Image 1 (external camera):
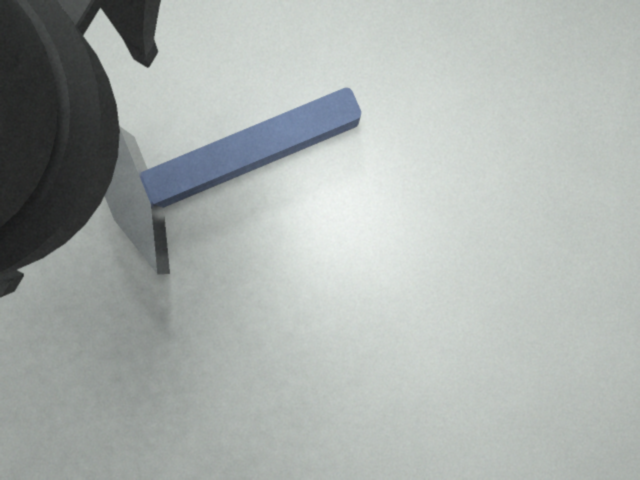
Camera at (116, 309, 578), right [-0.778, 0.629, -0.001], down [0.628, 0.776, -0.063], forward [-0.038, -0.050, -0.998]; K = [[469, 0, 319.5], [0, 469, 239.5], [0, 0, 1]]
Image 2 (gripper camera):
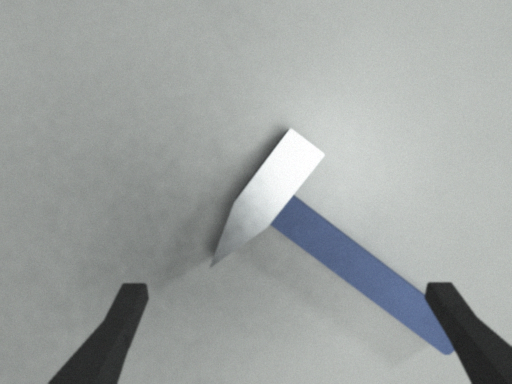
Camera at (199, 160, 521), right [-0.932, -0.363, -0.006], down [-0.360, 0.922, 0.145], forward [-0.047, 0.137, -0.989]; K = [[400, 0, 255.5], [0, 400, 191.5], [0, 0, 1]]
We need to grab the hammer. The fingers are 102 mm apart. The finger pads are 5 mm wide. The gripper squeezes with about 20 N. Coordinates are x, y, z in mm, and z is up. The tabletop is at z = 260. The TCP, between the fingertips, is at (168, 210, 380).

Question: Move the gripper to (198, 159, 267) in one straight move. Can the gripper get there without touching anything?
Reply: Yes
